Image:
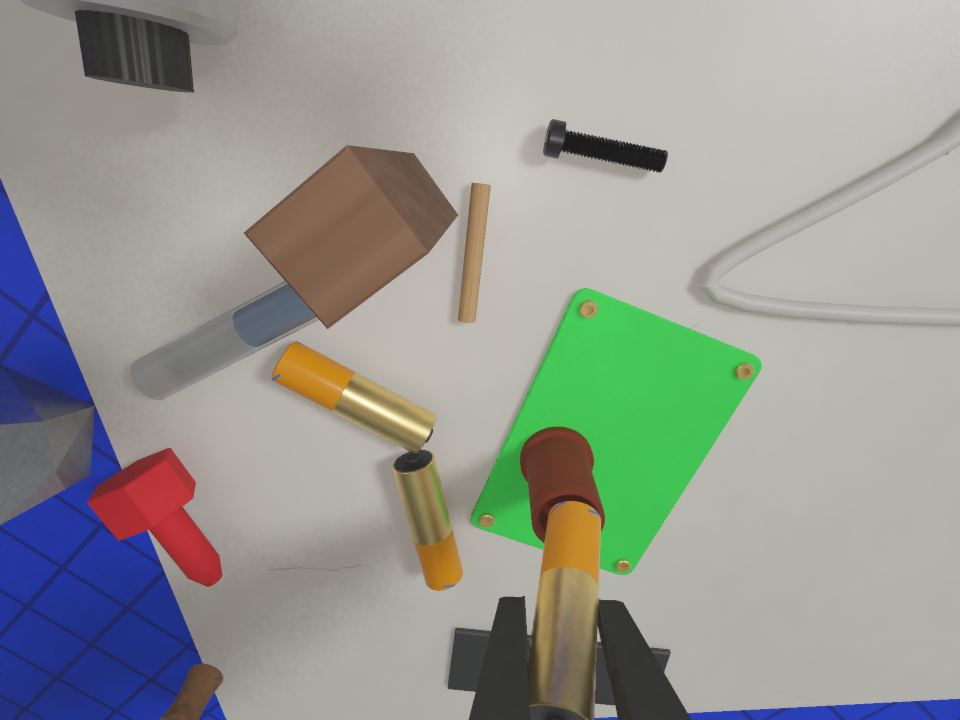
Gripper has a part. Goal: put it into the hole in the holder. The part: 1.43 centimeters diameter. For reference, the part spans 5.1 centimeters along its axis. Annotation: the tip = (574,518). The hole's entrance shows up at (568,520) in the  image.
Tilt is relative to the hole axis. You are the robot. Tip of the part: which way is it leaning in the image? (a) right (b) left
a
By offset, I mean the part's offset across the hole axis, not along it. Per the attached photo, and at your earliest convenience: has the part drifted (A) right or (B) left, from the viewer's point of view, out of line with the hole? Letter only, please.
A
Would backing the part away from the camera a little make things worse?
No
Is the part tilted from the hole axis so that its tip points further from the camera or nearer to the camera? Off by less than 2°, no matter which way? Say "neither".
Nearer
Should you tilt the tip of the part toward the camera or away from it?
away
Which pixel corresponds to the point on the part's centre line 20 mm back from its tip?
(568,583)
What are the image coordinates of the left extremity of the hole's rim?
(540,525)
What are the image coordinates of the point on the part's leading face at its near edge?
(569,499)
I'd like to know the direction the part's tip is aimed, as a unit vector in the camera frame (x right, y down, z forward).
[0.20, -0.54, 0.82]
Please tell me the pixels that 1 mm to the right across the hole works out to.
3.6
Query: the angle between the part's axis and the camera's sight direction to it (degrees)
50.1
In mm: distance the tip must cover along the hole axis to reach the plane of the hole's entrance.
3 mm
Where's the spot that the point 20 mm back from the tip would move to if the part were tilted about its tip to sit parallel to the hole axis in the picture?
(586,572)
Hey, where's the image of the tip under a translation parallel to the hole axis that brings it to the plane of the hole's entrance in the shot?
(573,511)
